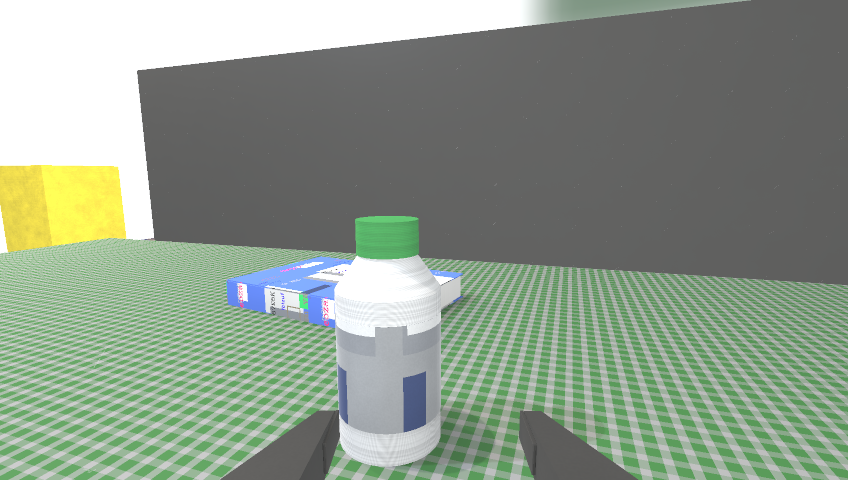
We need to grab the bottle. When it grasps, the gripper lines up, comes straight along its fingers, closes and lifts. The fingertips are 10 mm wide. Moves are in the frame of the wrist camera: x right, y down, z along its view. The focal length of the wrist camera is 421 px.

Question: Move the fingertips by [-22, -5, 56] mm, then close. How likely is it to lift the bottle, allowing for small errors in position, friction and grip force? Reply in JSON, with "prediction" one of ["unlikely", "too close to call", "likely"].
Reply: {"prediction": "likely"}

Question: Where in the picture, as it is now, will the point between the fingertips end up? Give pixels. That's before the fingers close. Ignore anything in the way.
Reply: [379, 359]

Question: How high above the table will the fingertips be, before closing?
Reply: 39 mm

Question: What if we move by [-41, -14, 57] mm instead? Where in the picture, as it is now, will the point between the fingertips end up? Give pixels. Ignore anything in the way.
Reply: [337, 338]

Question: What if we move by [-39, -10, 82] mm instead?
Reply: [351, 334]
